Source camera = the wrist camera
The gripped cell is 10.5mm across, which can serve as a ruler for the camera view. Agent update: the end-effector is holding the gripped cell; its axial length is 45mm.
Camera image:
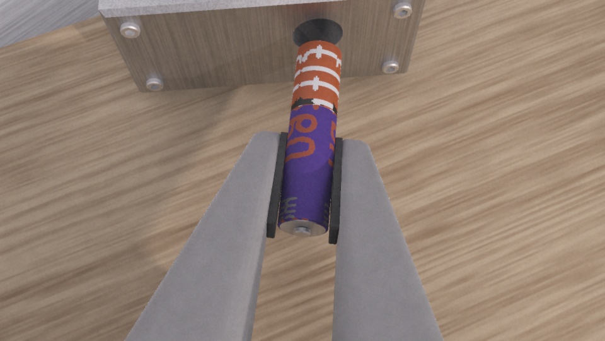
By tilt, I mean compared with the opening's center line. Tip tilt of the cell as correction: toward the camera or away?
As correction, the tip should be tilted 2° toward the camera.

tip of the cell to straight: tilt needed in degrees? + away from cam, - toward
-2°

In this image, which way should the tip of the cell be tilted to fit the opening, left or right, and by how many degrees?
Left, 10 degrees

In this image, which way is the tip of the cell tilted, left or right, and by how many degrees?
Right, 10 degrees

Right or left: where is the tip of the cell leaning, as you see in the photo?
right

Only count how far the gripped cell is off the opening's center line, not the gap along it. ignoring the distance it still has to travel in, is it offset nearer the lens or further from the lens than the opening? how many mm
further from the lens, 1 mm

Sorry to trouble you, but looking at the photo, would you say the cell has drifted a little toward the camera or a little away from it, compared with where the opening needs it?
away

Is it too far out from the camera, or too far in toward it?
Too far out from the camera, 1 mm.
